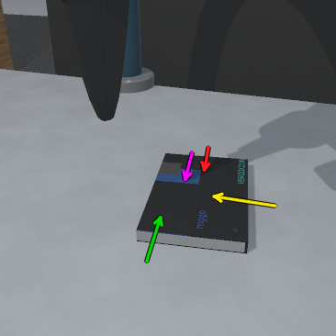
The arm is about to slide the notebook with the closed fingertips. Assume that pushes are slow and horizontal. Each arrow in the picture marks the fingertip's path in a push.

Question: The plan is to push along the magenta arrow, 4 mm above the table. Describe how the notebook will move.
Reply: It slides, and turns counterclockwise by about 10° (seen from above).
